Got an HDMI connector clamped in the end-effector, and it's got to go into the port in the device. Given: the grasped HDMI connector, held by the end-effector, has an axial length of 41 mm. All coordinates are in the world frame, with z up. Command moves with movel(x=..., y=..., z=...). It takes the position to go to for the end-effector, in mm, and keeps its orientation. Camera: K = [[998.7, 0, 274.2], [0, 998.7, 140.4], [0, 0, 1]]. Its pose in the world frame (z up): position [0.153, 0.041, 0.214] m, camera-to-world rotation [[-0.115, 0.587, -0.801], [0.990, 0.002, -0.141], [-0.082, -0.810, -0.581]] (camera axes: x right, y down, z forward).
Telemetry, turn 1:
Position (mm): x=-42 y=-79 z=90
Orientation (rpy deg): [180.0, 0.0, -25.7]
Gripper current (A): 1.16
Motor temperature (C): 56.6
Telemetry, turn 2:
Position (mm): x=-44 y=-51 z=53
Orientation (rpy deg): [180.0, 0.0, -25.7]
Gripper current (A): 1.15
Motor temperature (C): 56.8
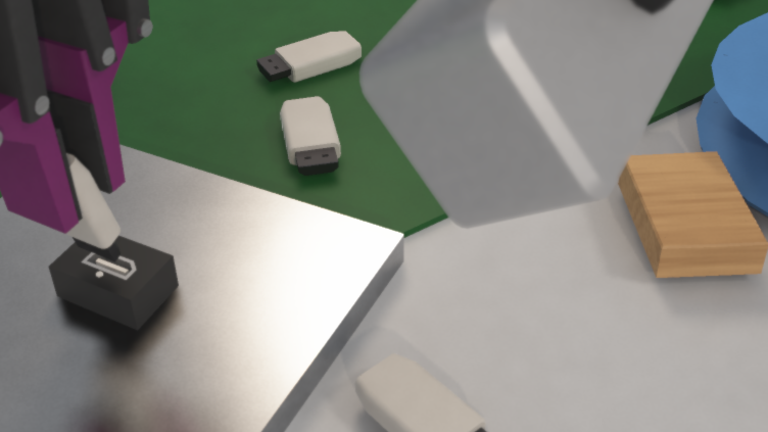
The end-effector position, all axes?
x=-44 y=-51 z=53
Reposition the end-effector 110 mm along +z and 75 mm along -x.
movel(x=-119, y=-51, z=163)
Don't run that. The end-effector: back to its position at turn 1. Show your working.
Now at x=-44 y=-51 z=53
Move by x=2 y=-28 z=37
x: -44 + 2 = -42
y: -51 - 28 = -79
z: 53 + 37 = 90
Final answer: movel(x=-42, y=-79, z=90)
